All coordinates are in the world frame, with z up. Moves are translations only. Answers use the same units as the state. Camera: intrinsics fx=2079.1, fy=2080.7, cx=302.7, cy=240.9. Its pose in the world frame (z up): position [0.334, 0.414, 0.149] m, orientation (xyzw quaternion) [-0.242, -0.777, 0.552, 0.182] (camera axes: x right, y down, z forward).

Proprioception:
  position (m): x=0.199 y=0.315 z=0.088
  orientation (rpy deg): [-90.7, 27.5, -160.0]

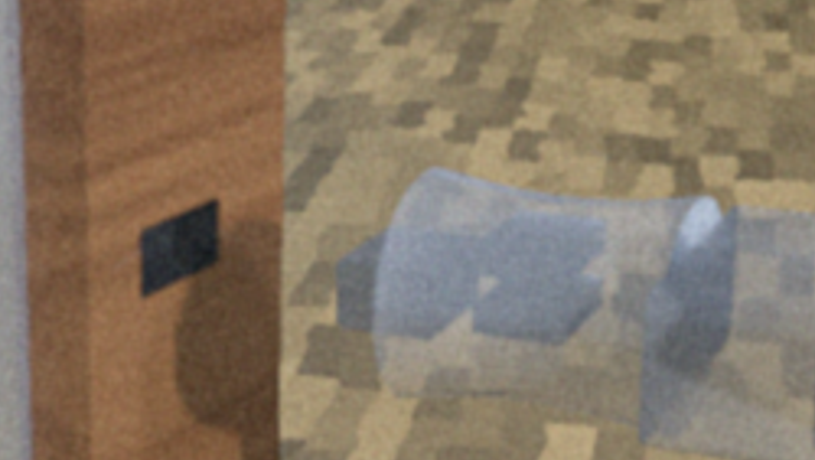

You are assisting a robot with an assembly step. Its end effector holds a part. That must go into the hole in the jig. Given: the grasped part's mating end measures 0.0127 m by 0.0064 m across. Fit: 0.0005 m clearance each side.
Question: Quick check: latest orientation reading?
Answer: [-90.7, 27.5, -160.0]
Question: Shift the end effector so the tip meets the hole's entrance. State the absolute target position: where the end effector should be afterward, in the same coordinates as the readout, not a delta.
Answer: x=0.204 y=0.291 z=0.085
